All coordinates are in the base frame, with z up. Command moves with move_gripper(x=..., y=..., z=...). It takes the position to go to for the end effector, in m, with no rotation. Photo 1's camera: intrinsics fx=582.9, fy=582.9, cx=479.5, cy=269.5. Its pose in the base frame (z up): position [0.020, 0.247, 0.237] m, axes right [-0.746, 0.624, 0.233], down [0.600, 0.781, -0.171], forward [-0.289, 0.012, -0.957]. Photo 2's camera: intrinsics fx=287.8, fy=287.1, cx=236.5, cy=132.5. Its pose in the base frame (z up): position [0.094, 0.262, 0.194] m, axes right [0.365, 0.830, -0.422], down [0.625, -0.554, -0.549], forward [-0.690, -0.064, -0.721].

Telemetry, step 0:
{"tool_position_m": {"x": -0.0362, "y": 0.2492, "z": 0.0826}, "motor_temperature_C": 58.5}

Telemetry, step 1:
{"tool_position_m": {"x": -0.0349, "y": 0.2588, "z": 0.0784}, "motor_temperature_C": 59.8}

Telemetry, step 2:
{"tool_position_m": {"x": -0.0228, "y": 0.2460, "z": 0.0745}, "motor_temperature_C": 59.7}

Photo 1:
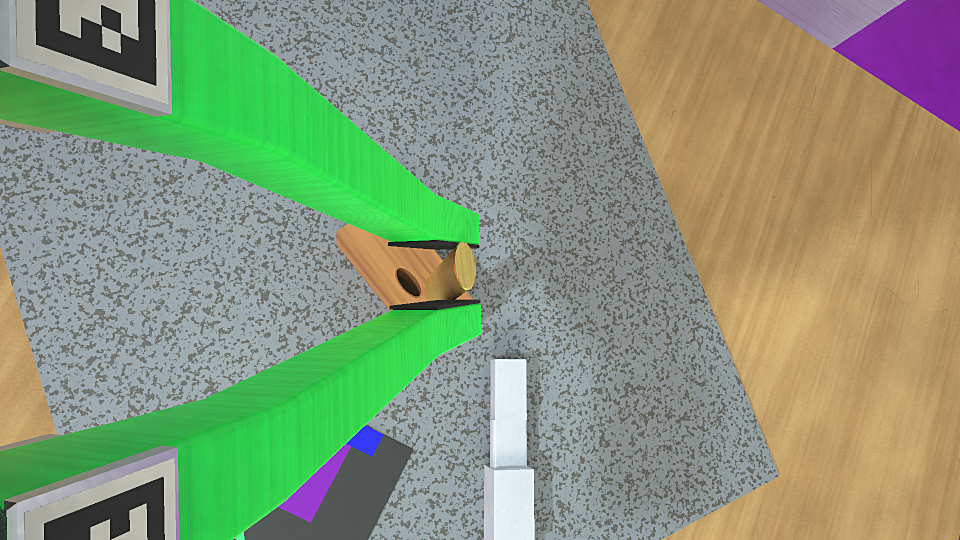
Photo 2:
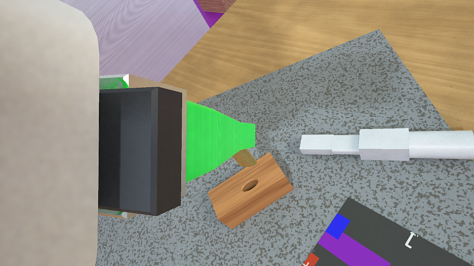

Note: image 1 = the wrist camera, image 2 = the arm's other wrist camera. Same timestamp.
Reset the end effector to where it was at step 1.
move_gripper(x=-0.0349, y=0.2588, z=0.0784)

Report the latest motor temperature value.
59.7 C
